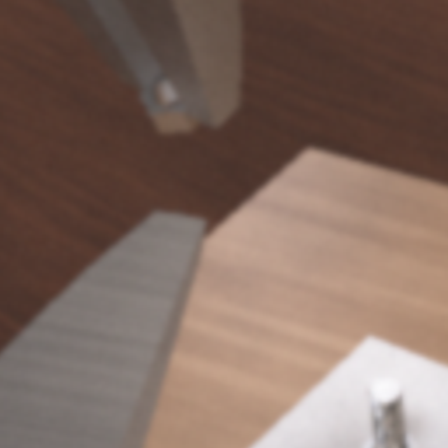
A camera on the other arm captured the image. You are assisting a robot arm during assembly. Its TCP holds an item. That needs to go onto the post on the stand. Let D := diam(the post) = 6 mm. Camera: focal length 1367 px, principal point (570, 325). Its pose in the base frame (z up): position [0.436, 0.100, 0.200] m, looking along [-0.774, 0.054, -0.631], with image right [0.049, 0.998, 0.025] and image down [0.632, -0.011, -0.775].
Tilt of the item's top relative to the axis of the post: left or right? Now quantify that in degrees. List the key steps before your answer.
Bottom at (180, 112)
10 mm back along its center line: (162, 71)
If it were straight, that would be at (171, 61)
The difference has a component of 9.5 px left
At about 6.12 px/mm, that's 9.5 / 6.12 = 1.6 mm
Its top leans asin(1.6 / 10) = 9° that way, so its bottom points right
So: Left, 9°
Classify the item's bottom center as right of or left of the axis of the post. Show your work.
Bottom at (180, 112), post at (385, 389)
Gap along the axis ≈ 40.7 mm
Pushed straight on, it lands at (212, 296)
Its miss has a component of 159.0 px left
Scale that way ≈ 5.48 px/mm
Offset = 159.0 / 5.48 = 29.0 mm
So: Left
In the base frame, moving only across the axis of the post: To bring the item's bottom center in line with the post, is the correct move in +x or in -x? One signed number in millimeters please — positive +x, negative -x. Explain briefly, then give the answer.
Move right ≈ 29.0 mm, along [-0.19, 0.98, 0.00]
Move away from the camera ≈ -33.5 mm, along [-0.98, -0.19, 0.00]
x: 29.0 × -0.19 + -33.5 × -0.98 = 27.3 mm
So: 27.3
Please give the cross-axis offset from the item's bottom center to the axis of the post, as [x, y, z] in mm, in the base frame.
[27.5, 34.7, 0.0]
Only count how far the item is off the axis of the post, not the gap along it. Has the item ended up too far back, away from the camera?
Yes
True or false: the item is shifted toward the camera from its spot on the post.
False
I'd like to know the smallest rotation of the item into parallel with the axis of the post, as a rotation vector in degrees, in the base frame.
[-6, -16, 0]
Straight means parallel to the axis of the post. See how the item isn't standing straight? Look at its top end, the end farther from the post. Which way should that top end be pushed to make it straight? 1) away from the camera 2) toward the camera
1
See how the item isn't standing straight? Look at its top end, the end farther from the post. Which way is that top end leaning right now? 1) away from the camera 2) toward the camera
2
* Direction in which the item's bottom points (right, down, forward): [0.07, 0.57, 0.82]
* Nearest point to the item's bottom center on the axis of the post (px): (370, 200)
